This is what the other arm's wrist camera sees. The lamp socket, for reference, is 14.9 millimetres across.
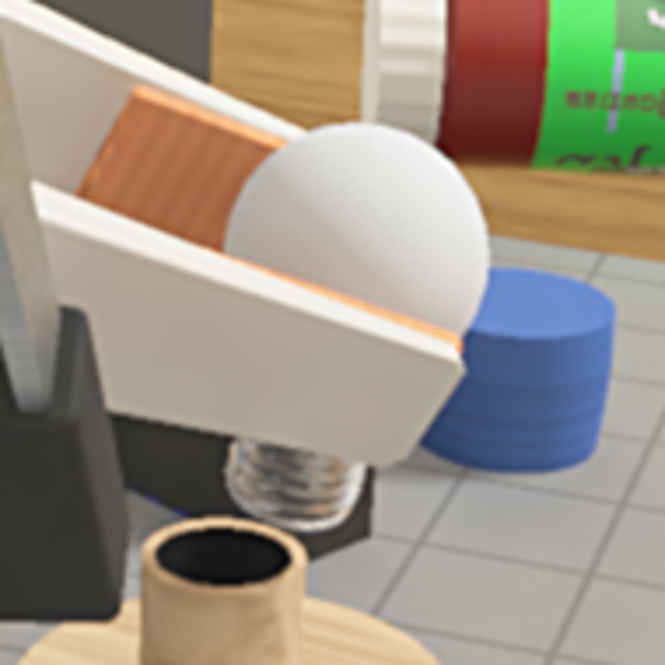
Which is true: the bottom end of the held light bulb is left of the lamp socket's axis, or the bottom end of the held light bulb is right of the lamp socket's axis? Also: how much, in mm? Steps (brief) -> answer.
Lower end at (289, 491), lamp socket at (223, 555)
Gap along the axis ≈ 8.2 mm
Pushed straight in, it lands at (285, 561)
Its miss has a component of 61.8 px right
Scale that way ≈ 9.43 px/mm
Offset = 61.8 / 9.43 = 6.6 mm
So: right, 6.6 mm

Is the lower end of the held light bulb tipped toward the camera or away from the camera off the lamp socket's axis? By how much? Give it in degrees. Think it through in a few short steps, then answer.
If it were straight, the held light bulb would be seen about 65° from end-on
It's seen about 53° from end-on
Its tail end leans 65 - 53 = 12° toward the camera, so its lower end points away from the camera
So: away, 12 degrees

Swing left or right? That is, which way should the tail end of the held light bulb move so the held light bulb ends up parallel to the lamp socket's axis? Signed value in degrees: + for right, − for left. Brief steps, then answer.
Lower end at (289, 491)
30 mm back along its center line: (356, 256)
If it were straight, that would be at (303, 220)
The difference has a component of 53.5 px right
At about 10.14 px/mm, that's 53.5 / 10.14 = 5.3 mm
Its tail end leans asin(5.3 / 30) = 10° that way, so its lower end points left
So: -10

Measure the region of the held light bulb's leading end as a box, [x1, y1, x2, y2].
[226, 451, 351, 533]

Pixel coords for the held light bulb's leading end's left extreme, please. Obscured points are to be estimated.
(226, 479)

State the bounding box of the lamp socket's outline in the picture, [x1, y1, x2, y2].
[154, 525, 293, 588]

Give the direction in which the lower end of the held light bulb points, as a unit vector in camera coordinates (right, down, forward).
[-0.27, 0.77, 0.58]
